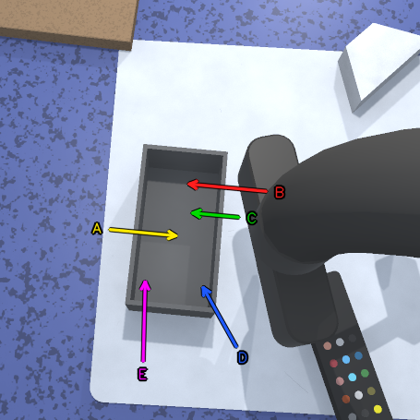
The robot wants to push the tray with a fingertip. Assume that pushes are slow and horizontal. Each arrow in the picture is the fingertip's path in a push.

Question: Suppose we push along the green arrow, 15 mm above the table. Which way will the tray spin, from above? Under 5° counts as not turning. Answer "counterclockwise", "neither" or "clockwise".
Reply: counterclockwise
